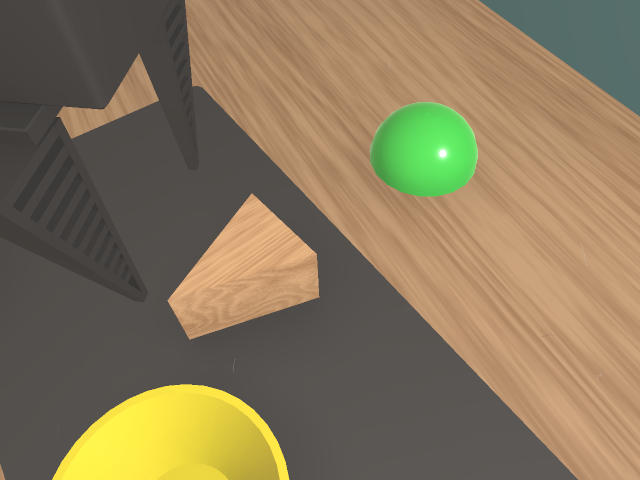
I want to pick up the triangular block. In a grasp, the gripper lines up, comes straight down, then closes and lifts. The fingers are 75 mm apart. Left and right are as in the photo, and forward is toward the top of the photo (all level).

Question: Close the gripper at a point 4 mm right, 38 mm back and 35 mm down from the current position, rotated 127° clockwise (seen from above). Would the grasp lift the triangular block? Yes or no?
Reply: Yes
